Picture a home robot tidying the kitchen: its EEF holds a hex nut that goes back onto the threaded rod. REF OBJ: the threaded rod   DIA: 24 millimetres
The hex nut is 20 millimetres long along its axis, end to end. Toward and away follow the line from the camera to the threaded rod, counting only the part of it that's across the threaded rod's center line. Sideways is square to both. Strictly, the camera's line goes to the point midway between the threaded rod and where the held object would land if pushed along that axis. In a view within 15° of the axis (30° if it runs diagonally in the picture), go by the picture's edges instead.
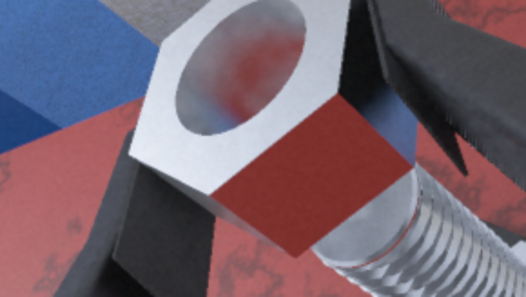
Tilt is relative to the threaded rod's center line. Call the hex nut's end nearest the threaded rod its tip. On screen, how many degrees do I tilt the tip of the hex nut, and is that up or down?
1.7°, up
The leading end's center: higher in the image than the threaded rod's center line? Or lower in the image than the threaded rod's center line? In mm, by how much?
Higher, 5 mm
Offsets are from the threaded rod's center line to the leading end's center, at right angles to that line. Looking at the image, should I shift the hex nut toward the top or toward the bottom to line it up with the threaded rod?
Shift it toward the bottom of the image.
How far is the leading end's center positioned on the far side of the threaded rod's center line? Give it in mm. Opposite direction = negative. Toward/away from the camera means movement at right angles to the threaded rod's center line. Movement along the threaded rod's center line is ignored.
2
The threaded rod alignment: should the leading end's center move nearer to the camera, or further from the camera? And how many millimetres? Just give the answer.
Nearer, 2 mm
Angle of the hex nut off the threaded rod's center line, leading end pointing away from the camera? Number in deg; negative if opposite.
-3.4
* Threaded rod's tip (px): (356, 201)
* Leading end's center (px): (316, 133)
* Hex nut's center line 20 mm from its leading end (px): (239, 65)
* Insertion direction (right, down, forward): [0.57, 0.52, 0.64]
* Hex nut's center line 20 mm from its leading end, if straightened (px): (241, 71)
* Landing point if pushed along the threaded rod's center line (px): (365, 174)
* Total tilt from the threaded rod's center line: 3.7 degrees
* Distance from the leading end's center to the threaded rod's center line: 5 mm
